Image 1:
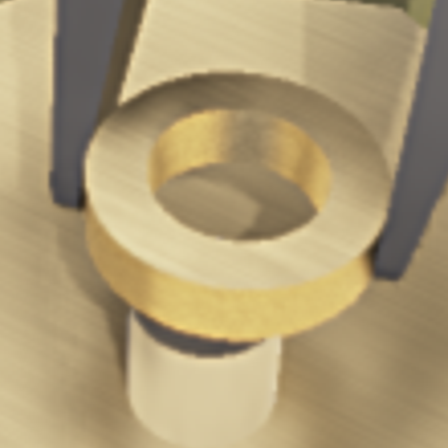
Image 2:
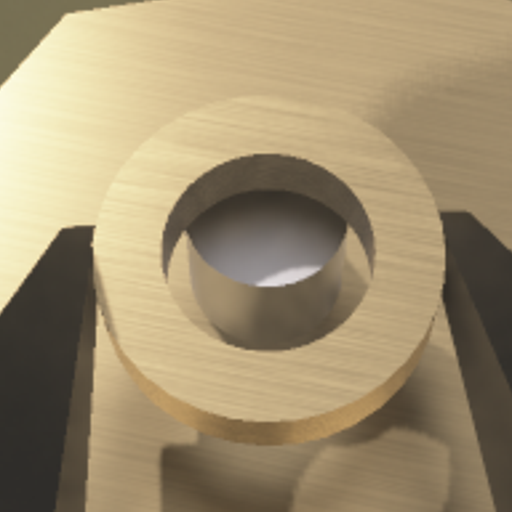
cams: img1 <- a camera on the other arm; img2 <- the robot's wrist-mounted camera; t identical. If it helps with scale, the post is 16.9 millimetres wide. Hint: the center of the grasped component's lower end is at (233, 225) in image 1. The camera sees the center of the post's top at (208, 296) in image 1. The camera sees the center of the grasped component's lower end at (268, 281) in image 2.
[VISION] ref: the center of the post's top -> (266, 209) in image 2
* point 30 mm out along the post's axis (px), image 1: (221, 91)
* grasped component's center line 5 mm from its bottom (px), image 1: (237, 193)
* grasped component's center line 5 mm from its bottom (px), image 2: (268, 262)
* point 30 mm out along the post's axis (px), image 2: (268, 58)
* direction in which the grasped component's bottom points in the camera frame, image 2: [0.04, 0.47, 0.88]
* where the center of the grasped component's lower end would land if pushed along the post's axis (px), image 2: (268, 290)
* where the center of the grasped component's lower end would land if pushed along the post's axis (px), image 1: (232, 238)

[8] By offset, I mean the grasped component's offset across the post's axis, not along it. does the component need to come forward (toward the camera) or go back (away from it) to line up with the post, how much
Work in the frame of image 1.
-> forward, 8.5 mm

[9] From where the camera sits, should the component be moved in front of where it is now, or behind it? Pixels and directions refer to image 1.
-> in front
